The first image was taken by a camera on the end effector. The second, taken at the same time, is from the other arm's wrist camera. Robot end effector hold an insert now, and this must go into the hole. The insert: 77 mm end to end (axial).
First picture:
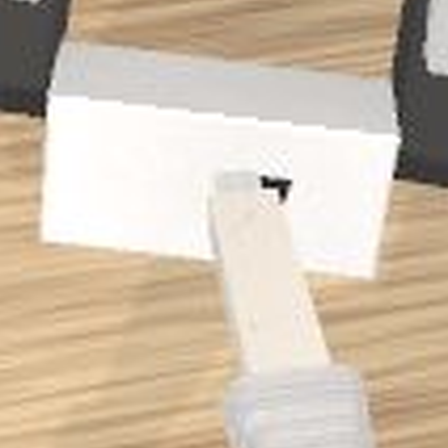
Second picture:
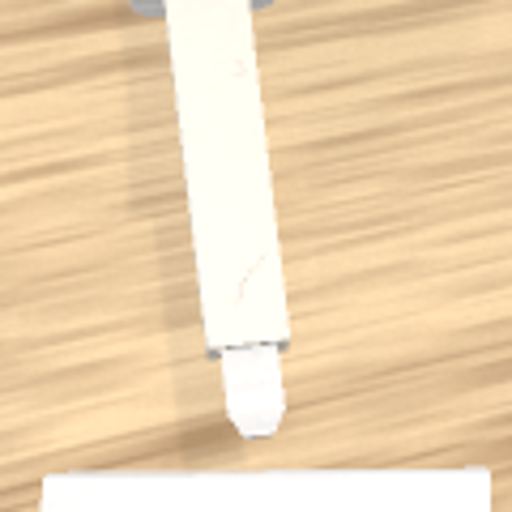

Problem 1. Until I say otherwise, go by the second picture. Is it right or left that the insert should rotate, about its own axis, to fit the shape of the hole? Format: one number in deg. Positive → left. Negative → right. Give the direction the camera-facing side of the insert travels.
10

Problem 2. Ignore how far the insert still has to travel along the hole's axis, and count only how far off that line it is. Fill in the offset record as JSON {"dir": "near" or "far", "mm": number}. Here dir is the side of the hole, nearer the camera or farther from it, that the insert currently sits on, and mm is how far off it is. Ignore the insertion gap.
{"dir": "near", "mm": 2.7}

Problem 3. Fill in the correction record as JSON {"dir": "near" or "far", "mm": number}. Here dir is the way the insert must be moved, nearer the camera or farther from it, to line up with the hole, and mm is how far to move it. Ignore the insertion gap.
{"dir": "far", "mm": 2.7}

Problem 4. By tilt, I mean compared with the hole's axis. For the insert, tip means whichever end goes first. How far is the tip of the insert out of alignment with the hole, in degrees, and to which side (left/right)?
8 degrees, right

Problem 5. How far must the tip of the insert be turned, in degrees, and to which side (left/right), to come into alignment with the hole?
8 degrees, left

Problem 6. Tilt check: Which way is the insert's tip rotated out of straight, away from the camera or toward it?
The tip is rotated 6° toward the camera.

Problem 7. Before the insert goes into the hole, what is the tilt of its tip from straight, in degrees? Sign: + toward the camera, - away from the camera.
+6°

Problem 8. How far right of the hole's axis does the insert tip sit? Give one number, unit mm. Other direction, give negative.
3.1

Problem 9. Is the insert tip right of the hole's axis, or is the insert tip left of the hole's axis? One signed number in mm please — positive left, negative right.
-3.1
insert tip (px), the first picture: [233, 177]
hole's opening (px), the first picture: [265, 190]
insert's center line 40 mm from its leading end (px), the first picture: [295, 412]
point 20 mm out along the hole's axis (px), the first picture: [266, 279]
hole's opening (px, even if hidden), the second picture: [219, 473]
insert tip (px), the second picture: [259, 436]
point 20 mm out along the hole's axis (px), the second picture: [224, 232]
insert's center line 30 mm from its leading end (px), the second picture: [216, 89]
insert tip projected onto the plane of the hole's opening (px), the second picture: [258, 472]
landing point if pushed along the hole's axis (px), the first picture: [233, 165]
